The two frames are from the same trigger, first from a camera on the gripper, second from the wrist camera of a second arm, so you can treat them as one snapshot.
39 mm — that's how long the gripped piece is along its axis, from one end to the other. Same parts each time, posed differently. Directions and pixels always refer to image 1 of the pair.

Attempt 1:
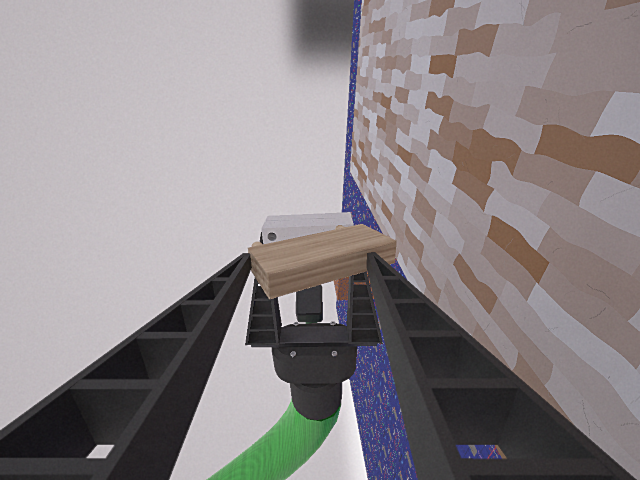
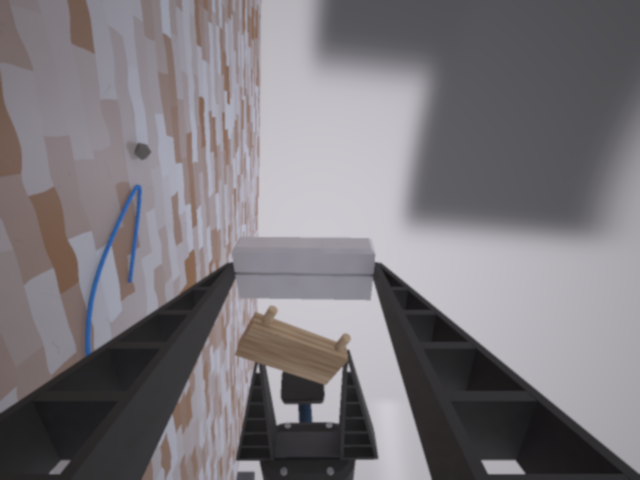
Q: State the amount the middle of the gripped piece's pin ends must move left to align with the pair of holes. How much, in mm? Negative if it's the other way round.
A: -4.1

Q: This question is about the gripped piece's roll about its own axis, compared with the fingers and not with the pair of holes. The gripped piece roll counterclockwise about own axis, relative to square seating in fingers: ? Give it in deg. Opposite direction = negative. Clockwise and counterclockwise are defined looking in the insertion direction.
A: 0

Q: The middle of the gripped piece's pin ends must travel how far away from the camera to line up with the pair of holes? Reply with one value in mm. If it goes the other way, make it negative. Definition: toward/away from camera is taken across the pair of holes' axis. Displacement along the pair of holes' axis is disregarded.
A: 12.7

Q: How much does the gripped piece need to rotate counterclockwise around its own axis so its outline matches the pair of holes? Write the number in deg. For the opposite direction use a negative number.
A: 2

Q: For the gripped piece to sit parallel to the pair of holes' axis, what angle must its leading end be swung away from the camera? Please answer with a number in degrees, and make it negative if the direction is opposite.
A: -7

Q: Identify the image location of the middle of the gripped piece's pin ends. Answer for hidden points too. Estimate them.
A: [300, 237]

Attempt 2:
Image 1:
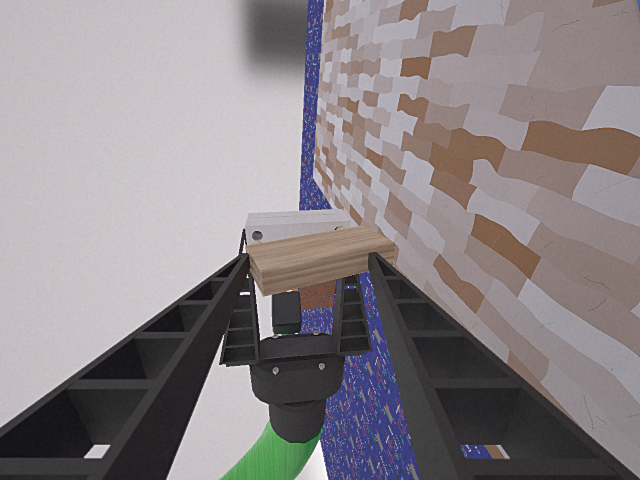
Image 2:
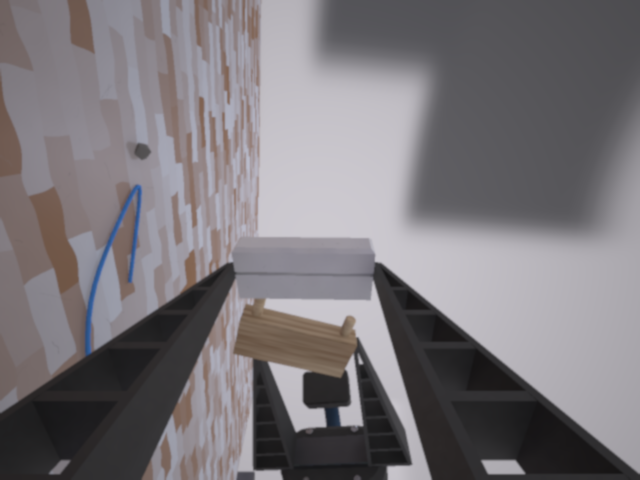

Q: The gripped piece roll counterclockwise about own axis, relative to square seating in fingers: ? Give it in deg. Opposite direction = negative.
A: 0

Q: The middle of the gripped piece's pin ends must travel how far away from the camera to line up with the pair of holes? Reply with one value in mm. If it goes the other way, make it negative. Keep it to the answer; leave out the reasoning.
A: 2.9

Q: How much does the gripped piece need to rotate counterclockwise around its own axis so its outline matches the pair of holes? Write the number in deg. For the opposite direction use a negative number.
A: 0

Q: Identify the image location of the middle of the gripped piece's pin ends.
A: [300, 237]
